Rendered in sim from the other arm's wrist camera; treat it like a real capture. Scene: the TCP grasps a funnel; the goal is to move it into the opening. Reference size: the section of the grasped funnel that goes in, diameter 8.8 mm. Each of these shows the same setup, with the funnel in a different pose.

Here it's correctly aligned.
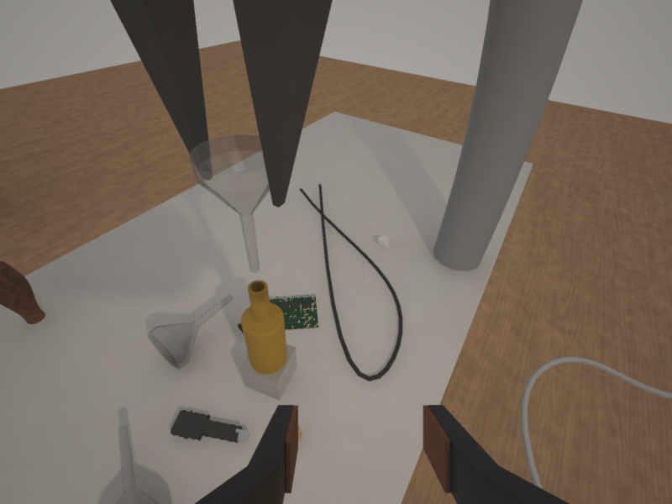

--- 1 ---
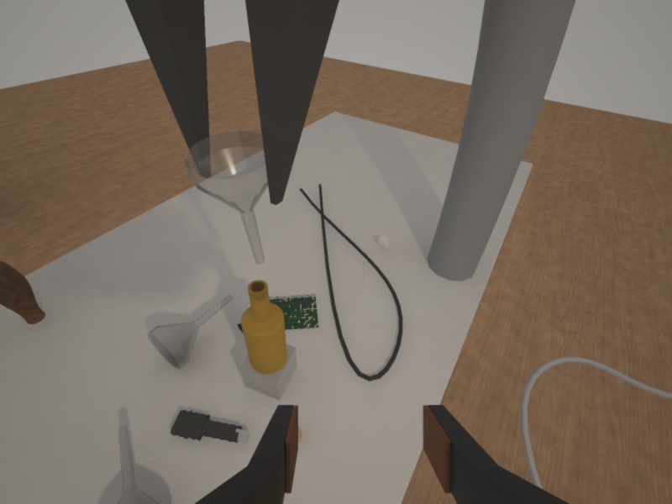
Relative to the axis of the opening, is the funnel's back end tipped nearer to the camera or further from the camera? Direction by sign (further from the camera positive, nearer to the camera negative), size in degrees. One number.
-5
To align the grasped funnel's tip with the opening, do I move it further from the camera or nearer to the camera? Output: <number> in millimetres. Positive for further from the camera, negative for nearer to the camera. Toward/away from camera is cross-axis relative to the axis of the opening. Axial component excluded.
-7.2
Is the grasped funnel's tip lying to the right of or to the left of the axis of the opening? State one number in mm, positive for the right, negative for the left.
4.6
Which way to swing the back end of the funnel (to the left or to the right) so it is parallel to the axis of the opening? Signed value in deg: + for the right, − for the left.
5
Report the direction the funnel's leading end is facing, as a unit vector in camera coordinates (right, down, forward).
[0.03, 0.67, 0.74]

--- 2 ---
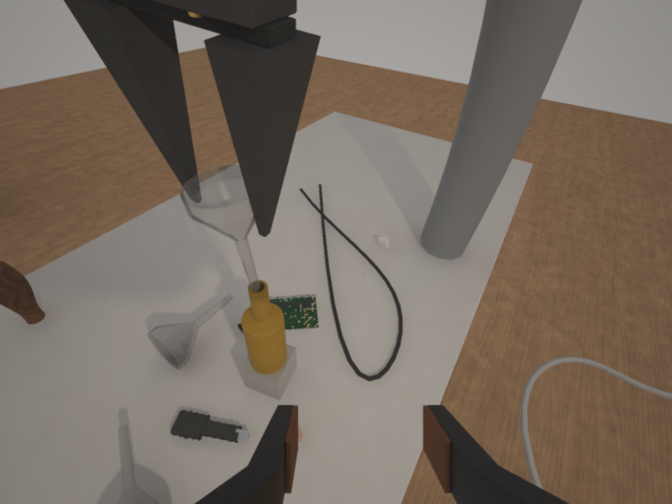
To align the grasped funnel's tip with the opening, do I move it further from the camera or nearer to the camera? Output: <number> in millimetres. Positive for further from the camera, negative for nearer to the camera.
1.3
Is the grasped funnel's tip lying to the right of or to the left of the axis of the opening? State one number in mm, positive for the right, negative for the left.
-1.5
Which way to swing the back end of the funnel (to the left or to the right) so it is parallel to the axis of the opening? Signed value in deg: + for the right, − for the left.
5
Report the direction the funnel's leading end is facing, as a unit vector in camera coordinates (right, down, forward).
[0.06, 0.74, 0.67]

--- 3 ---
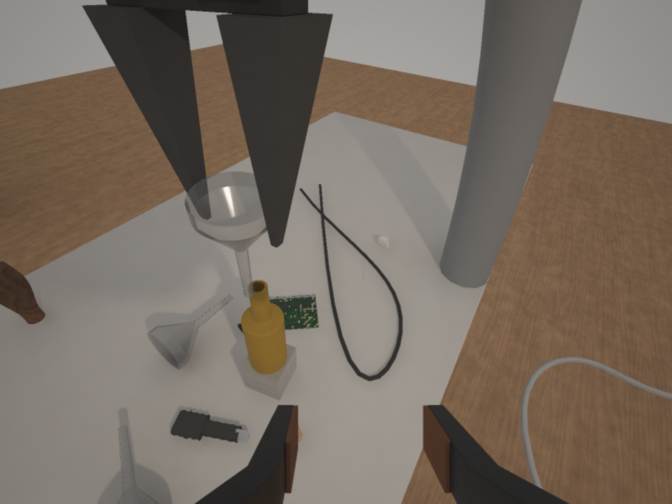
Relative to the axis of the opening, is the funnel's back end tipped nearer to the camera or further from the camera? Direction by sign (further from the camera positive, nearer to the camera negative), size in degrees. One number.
-5
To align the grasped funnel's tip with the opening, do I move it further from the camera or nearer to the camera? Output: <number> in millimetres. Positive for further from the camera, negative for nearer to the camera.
6.6
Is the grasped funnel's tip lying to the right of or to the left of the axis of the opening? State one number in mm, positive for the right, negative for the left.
-7.1
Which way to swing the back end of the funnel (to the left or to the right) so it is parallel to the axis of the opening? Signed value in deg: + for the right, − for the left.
-1
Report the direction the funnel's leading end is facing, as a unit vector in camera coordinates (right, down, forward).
[-0.07, 0.68, 0.73]

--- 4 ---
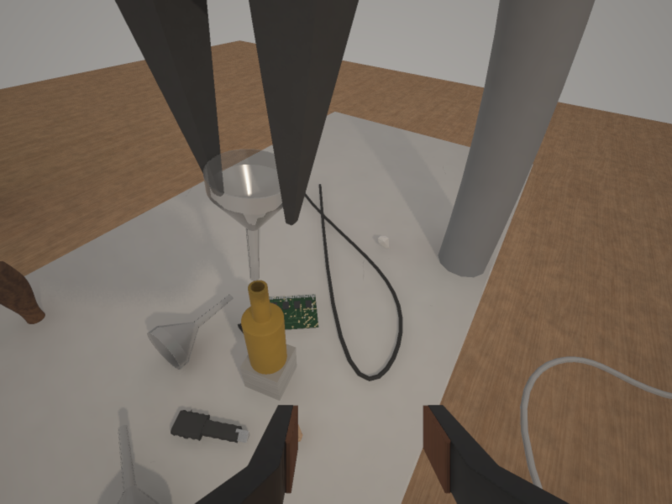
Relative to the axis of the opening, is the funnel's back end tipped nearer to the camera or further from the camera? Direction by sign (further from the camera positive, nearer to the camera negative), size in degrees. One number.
-5
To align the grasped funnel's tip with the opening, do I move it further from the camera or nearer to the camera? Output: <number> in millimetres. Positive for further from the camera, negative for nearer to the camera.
0.8
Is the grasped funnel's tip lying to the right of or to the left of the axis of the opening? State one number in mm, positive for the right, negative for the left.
-1.1
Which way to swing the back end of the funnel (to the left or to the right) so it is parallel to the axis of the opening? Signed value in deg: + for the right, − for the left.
-4
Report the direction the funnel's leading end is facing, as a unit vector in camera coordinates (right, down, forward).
[-0.13, 0.70, 0.71]

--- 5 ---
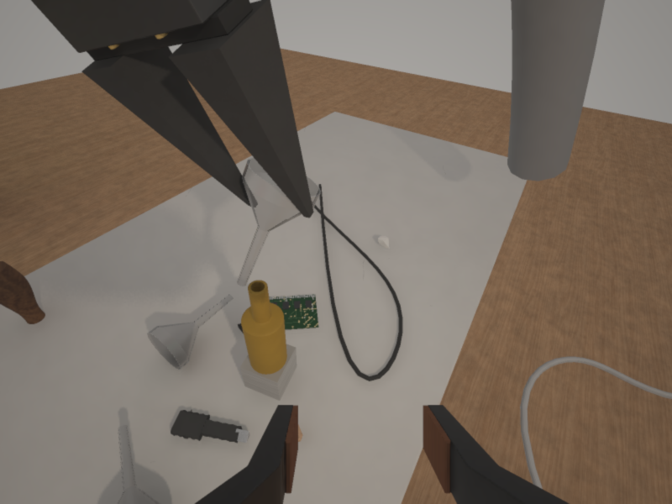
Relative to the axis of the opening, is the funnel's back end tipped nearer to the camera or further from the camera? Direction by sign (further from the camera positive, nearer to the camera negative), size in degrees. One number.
5
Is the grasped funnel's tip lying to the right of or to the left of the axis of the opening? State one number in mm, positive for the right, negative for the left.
-11.1
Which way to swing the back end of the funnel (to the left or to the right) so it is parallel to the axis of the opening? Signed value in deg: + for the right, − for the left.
-26
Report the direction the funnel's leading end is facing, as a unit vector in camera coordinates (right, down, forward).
[-0.42, 0.79, 0.44]

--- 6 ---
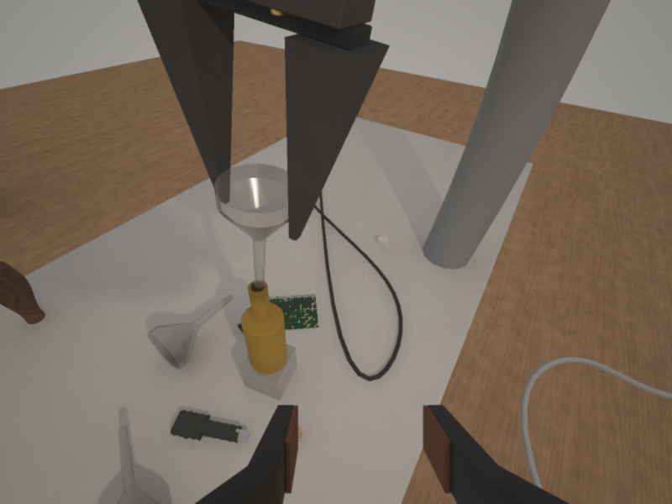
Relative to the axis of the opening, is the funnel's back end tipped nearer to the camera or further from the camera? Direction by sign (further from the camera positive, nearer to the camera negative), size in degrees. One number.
-5
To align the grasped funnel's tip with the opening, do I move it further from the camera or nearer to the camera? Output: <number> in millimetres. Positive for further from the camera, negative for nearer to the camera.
-0.6
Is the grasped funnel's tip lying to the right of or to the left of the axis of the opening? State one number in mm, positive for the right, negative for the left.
1.6
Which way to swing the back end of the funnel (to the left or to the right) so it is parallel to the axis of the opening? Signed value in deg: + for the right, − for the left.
-5
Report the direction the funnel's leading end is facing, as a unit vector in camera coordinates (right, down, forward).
[-0.14, 0.69, 0.71]

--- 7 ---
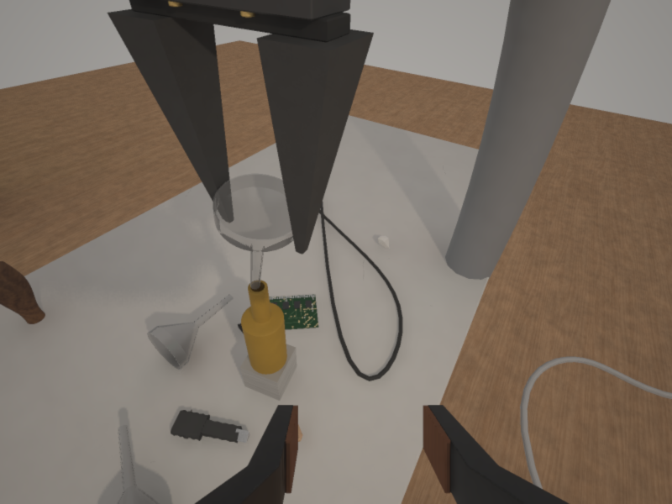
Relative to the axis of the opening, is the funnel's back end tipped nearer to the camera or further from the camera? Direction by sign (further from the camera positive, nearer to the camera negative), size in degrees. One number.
-14
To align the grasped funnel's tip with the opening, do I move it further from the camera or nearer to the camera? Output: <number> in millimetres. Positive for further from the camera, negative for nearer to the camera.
-1.0
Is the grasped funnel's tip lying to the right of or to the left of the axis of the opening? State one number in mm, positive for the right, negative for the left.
-1.7
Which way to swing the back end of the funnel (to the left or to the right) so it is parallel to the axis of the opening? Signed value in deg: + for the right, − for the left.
-6
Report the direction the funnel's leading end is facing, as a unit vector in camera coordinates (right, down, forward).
[-0.21, 0.57, 0.80]
